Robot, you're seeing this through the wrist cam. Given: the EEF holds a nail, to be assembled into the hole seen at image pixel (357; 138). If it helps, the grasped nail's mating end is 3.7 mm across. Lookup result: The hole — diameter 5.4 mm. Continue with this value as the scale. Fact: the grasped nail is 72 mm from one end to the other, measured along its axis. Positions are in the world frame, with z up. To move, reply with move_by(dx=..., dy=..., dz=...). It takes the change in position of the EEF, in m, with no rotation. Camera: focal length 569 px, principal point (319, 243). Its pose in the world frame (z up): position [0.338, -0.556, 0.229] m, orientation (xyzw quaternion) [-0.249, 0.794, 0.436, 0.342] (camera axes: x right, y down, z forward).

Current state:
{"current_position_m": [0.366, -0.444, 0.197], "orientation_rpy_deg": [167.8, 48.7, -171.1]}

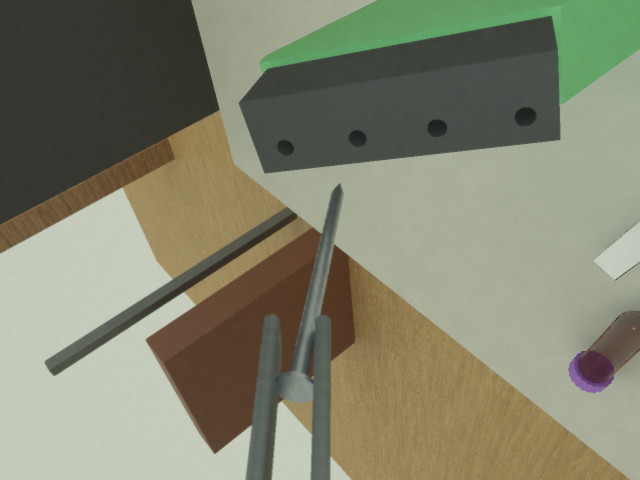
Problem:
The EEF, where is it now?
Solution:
[0.366, -0.444, 0.197]

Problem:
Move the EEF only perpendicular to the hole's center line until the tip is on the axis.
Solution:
move_by(dx=0.001, dy=-0.008, dz=-0.003)
